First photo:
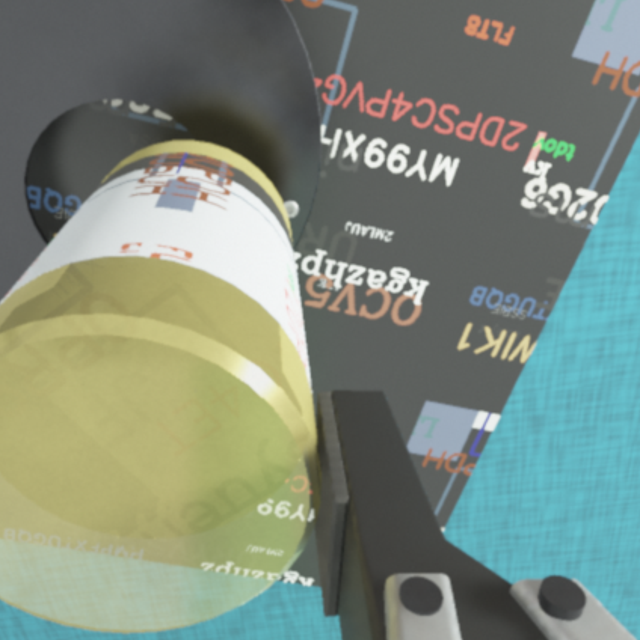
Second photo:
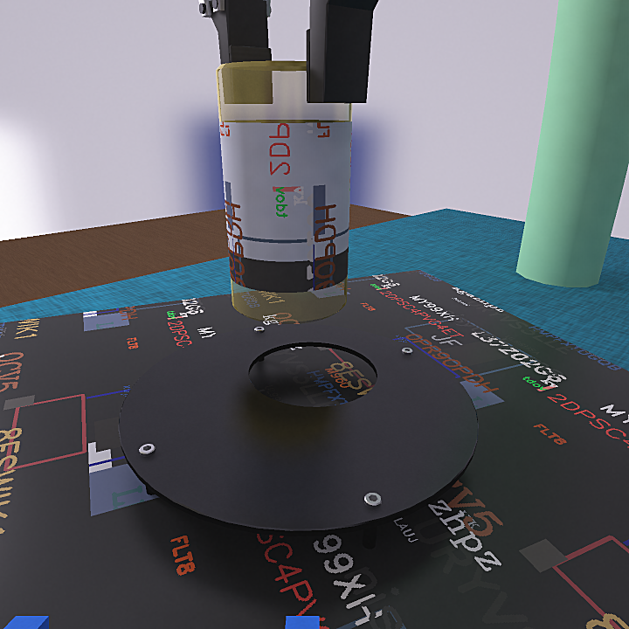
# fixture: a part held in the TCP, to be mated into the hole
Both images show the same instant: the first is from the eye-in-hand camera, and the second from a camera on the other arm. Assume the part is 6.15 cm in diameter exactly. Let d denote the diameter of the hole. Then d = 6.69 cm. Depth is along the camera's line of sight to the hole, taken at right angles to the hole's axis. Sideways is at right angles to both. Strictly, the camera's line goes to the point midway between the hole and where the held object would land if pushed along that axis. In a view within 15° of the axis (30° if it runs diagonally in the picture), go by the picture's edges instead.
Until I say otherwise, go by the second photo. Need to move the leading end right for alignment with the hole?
yes

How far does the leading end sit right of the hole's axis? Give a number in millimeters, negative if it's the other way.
-12.8

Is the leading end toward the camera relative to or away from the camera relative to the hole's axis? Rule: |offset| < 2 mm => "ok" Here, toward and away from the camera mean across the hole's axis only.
away

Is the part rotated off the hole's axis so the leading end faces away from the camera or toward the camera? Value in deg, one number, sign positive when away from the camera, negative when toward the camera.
0

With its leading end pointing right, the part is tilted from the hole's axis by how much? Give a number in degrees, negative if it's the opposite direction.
+1
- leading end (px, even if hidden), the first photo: (191, 240)
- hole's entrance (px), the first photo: (123, 200)
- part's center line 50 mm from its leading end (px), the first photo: (170, 312)
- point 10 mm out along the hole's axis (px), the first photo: (117, 209)
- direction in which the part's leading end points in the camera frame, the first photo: [-0.04, -0.44, 0.90]
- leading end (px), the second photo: (289, 302)
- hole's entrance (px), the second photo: (312, 370)
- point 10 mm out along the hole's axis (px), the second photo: (313, 353)
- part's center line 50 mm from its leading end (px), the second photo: (287, 209)
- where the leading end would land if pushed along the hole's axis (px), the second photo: (289, 350)
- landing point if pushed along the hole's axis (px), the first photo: (200, 209)

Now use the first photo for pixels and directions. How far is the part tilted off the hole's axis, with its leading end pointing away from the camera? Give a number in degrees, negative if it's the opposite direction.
+1

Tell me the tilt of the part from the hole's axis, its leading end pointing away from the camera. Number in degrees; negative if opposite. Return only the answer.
+1
